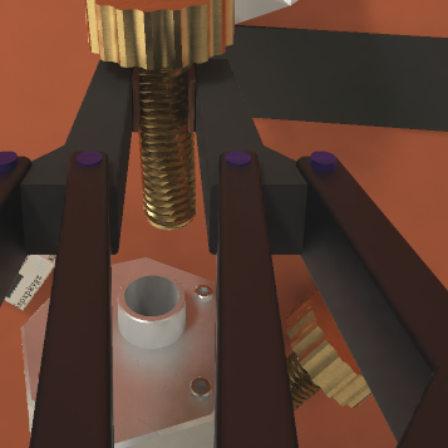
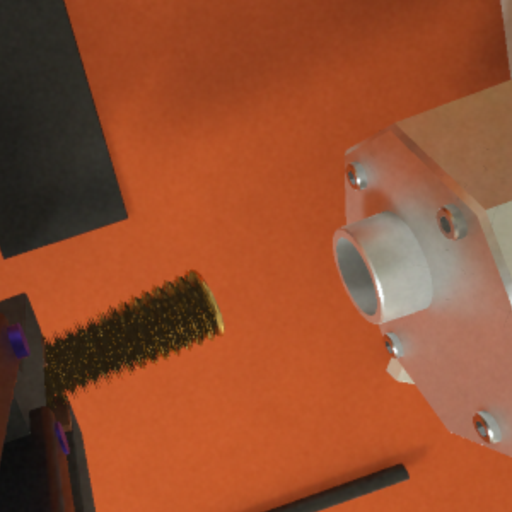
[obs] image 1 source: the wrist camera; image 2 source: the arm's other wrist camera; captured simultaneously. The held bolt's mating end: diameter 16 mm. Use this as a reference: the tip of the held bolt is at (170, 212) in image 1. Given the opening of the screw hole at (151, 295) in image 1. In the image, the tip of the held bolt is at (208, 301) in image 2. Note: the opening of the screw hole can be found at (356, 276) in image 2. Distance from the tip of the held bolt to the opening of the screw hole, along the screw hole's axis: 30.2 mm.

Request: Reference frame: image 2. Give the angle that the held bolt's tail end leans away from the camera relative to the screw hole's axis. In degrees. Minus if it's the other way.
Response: -4

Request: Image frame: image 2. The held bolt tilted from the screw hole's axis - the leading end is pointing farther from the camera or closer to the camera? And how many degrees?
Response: 4° farther

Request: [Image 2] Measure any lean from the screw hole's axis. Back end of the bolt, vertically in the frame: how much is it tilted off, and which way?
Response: 4°, down

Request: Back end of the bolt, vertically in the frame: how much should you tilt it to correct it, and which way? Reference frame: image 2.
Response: 4°, up

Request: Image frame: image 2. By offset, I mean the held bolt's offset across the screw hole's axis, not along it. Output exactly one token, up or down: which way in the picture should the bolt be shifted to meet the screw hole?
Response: down
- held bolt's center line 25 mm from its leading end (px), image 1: (166, 141)
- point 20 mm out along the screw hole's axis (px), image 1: (151, 241)
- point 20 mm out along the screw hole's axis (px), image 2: (262, 309)
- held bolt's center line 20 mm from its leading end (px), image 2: (121, 340)
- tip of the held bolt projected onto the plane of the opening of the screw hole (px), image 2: (349, 251)
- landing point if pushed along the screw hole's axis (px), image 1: (169, 295)
